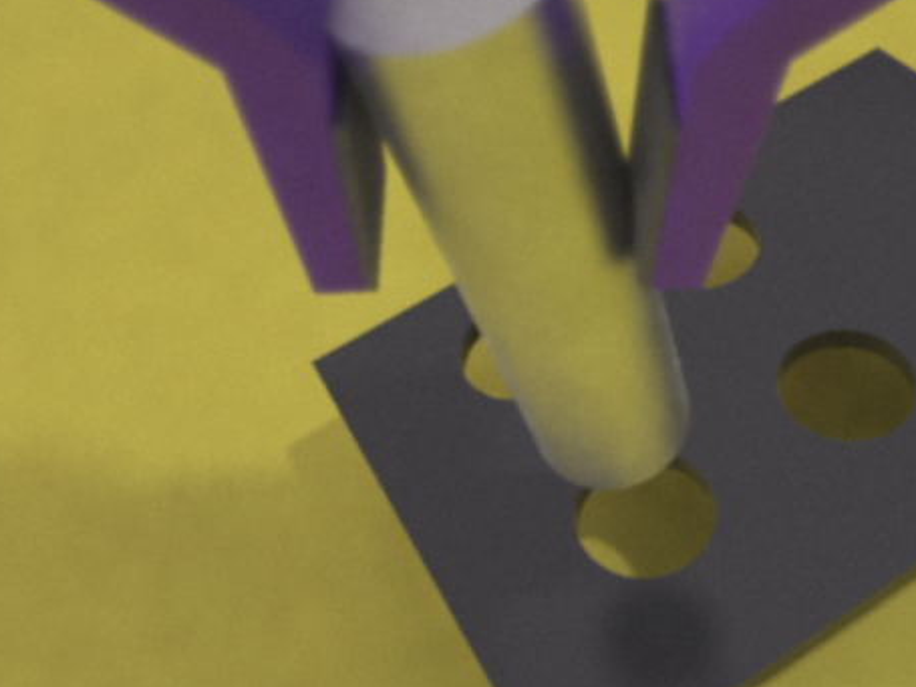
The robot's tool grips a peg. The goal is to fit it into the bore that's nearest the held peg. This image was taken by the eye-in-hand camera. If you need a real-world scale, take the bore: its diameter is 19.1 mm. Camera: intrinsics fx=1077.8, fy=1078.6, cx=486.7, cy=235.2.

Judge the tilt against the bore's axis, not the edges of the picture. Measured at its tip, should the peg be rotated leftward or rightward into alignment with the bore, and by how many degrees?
Leftward, 4°

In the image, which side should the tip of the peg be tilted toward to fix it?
Left

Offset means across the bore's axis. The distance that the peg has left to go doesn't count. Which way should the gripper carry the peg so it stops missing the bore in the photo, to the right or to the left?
It should carry it to the right.

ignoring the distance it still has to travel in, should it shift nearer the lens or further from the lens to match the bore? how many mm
further from the lens, 4.3 mm

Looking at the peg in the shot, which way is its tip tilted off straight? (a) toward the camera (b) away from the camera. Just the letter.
b

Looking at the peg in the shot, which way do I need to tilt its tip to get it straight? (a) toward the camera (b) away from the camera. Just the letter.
a

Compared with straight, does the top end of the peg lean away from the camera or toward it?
toward
